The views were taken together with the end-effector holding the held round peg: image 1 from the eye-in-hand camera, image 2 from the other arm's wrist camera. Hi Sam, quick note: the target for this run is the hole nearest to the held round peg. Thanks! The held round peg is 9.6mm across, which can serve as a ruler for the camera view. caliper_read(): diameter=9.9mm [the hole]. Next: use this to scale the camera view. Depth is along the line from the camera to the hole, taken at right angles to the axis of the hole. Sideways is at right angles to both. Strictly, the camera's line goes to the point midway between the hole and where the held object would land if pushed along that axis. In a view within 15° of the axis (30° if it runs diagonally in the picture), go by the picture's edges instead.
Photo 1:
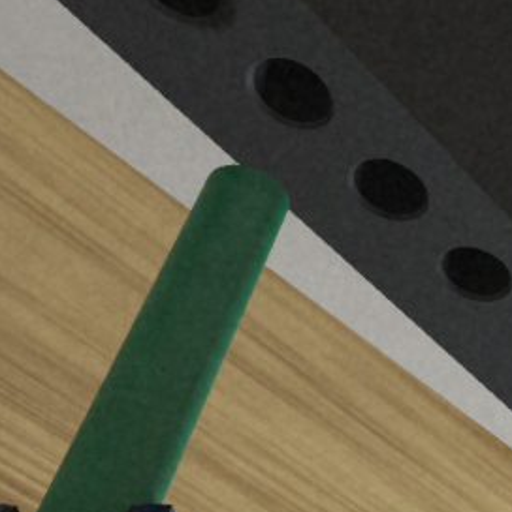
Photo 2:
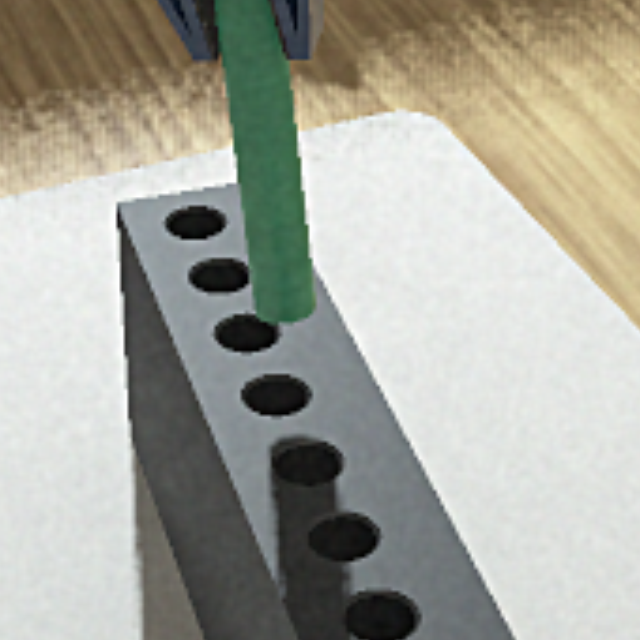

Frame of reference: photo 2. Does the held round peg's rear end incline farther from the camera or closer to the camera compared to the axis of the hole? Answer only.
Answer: Farther
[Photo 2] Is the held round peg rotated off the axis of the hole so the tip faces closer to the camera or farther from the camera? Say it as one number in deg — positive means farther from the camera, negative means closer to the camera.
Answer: -2
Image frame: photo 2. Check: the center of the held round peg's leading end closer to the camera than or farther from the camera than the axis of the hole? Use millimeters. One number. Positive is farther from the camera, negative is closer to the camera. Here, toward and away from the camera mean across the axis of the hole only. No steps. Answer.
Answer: 4
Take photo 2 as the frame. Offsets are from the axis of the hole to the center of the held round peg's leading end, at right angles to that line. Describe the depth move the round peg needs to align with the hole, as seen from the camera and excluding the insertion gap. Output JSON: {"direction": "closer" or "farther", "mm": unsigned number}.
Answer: {"direction": "closer", "mm": 4}
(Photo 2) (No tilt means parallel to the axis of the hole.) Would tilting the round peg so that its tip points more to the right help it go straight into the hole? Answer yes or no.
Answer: no
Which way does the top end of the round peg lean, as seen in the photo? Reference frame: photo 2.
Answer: Left
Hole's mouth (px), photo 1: (290, 94)
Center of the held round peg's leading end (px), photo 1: (248, 195)
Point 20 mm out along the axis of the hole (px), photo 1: (219, 202)
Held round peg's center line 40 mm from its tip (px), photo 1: (113, 482)
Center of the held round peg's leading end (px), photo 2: (285, 307)
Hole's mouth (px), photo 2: (276, 394)
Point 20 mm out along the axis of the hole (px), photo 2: (275, 291)
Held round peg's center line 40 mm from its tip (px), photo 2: (257, 77)
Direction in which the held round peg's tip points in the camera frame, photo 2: [0.17, 0.81, 0.56]
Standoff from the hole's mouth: 14 mm
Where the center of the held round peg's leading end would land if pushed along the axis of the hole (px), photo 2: (285, 380)
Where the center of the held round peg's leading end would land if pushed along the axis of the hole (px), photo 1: (296, 119)
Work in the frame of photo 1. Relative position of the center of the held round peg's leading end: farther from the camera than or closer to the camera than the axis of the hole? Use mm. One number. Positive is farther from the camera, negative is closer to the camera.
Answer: 3
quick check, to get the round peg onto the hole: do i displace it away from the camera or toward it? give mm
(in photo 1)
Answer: toward the camera, 3 mm
